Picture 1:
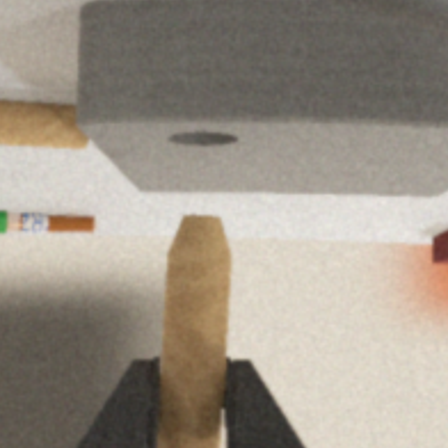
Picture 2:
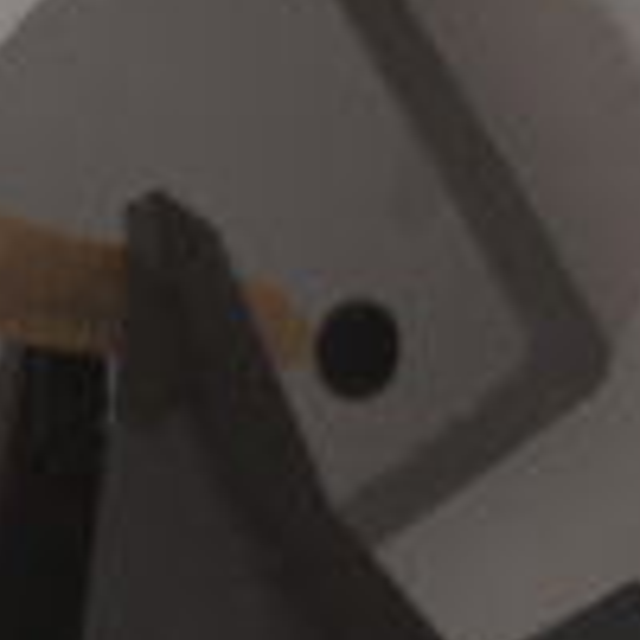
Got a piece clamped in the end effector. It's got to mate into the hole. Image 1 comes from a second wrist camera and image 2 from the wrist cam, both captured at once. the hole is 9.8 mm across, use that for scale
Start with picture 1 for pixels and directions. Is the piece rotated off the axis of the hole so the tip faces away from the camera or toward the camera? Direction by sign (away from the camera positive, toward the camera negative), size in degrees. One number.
0
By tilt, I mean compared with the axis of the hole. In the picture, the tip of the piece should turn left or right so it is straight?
left
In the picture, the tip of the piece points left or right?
right
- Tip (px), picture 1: [202, 216]
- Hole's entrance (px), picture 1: [202, 139]
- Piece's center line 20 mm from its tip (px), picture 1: [193, 363]
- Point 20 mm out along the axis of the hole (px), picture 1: [201, 284]
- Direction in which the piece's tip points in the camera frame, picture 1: [0.06, -0.99, -0.09]
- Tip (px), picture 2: [289, 338]
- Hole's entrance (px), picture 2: [356, 349]
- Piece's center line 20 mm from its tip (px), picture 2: [149, 308]
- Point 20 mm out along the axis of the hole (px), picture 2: [224, 329]
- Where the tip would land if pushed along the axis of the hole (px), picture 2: [356, 348]
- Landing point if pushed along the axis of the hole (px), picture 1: [202, 139]
